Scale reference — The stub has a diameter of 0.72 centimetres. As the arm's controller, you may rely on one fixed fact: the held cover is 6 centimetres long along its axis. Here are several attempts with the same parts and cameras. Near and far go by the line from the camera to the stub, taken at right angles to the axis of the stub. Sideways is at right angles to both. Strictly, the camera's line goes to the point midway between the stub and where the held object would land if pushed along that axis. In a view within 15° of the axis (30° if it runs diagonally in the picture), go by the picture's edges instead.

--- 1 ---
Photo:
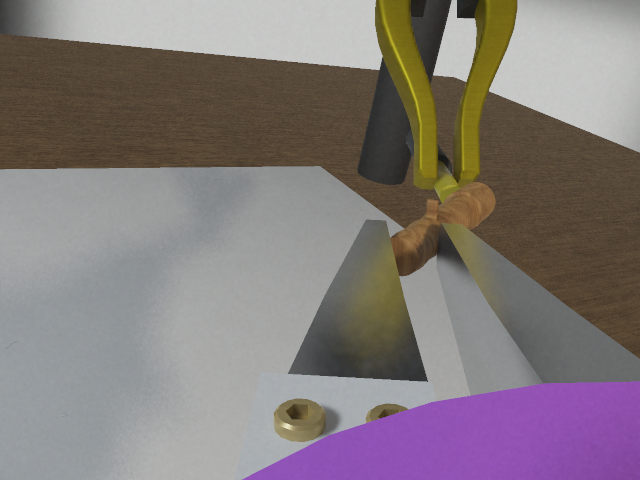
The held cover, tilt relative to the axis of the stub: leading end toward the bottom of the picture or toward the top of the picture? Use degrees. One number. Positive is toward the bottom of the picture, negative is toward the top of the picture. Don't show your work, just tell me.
+1
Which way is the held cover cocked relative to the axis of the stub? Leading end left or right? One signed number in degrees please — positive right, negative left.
+27
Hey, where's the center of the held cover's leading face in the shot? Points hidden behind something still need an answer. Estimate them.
[476, 200]

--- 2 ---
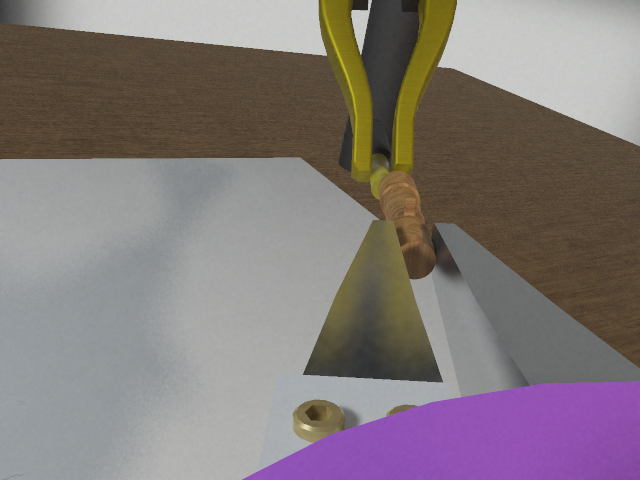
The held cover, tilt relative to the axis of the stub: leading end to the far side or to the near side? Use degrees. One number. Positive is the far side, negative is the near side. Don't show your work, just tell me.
0
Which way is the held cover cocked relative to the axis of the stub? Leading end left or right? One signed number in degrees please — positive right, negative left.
0
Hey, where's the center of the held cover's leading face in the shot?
[396, 188]

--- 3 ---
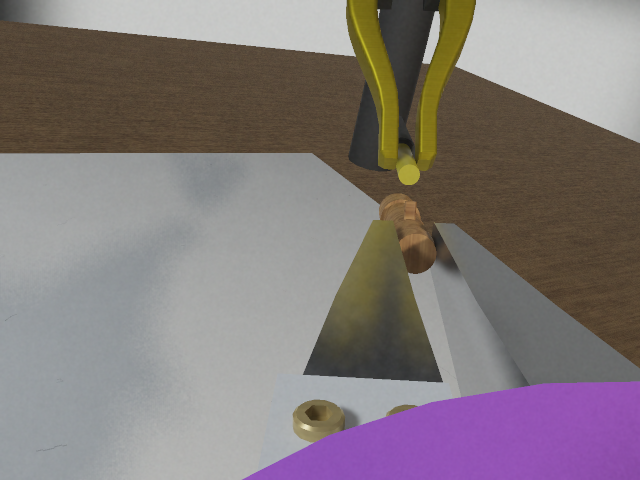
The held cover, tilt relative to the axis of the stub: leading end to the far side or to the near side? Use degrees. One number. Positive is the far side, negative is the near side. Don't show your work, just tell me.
+8
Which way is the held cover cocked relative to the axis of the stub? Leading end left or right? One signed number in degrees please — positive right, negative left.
-2
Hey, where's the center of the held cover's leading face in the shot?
[397, 211]

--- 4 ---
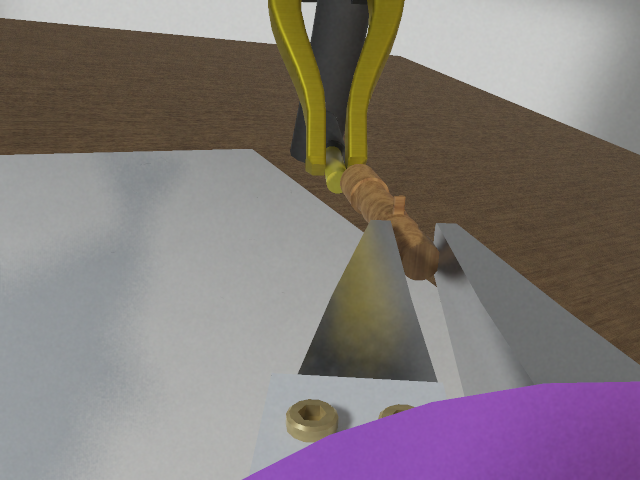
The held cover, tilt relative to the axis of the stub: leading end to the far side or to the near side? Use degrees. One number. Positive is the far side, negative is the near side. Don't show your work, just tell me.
-4
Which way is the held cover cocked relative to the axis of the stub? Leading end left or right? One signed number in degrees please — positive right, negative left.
-8
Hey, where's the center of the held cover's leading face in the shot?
[358, 181]

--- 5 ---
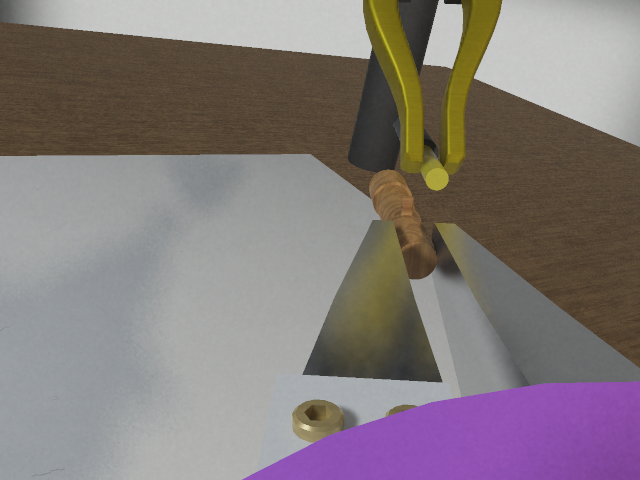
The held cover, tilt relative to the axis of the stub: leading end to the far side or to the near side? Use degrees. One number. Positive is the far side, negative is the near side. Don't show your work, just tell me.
-1
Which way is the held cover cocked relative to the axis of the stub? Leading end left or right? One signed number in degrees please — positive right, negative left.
-2
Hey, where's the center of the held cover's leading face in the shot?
[387, 187]

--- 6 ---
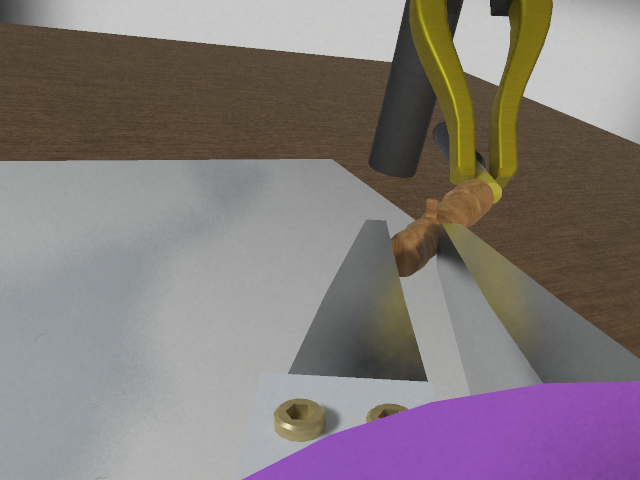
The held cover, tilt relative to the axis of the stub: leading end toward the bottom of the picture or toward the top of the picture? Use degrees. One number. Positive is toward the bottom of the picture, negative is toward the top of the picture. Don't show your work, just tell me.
+1
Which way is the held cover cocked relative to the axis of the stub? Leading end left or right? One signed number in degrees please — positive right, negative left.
+26
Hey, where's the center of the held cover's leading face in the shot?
[474, 196]

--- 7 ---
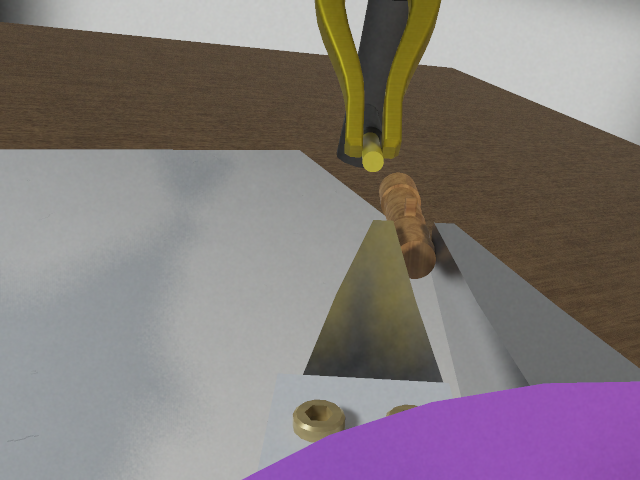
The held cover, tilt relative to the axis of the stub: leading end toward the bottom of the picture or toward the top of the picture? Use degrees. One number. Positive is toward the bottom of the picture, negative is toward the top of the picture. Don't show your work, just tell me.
+1
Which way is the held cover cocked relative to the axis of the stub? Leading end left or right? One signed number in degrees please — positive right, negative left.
0
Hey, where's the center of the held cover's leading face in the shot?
[397, 190]

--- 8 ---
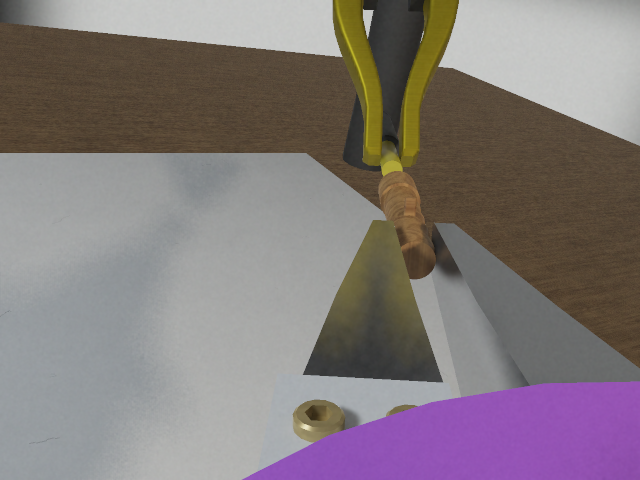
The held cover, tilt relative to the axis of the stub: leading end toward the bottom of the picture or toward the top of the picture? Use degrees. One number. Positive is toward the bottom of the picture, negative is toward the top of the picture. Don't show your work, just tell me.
0
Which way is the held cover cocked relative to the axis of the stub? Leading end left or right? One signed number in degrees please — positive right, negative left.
0
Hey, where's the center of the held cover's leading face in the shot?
[396, 188]
